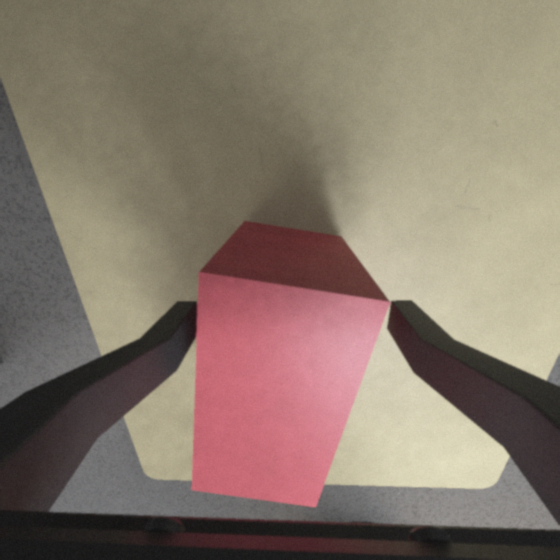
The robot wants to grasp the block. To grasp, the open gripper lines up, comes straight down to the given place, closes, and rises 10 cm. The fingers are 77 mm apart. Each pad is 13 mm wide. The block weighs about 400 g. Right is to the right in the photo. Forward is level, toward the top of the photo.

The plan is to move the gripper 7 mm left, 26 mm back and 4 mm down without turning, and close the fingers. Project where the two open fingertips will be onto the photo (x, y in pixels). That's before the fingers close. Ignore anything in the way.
(193, 358) and (360, 359)

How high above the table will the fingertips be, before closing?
49 mm

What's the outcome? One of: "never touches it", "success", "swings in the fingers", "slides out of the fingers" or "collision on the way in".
success
